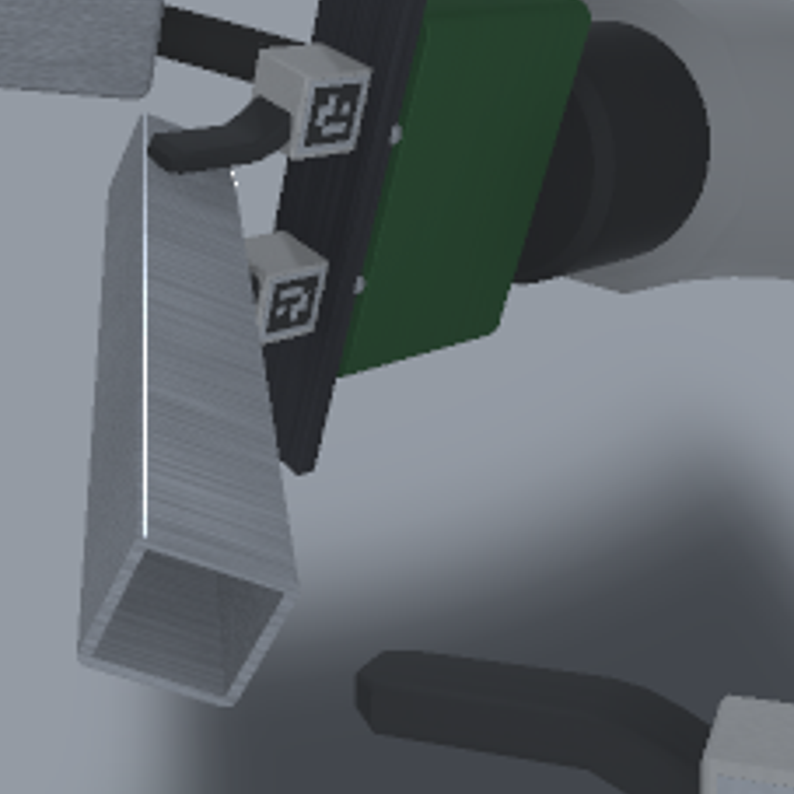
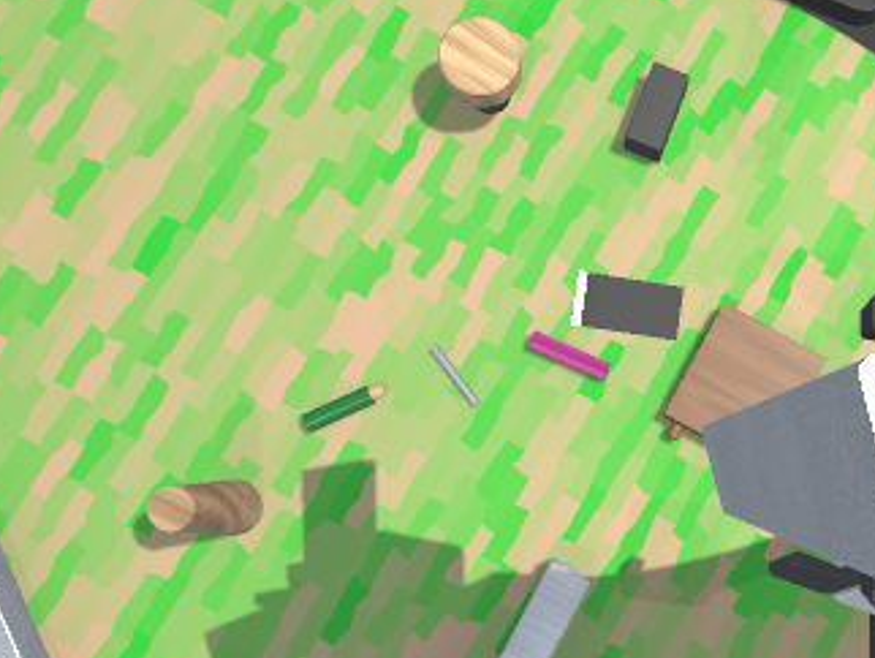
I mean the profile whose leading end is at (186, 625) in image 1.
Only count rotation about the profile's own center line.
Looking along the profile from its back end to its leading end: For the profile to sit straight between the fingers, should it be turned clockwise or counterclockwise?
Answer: clockwise
